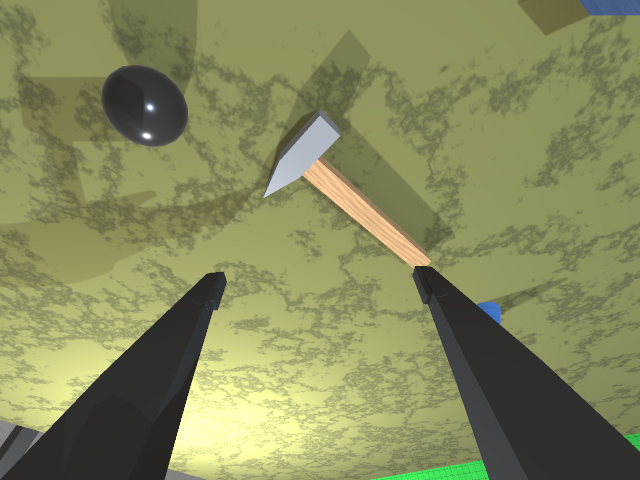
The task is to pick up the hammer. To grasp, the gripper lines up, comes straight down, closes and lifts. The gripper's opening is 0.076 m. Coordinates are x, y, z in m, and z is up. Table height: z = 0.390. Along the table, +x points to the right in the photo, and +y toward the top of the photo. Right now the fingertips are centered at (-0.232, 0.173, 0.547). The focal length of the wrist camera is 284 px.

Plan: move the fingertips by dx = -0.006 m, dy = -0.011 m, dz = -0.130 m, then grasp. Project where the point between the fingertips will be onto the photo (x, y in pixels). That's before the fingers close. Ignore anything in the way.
(308, 166)

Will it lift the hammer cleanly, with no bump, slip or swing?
No
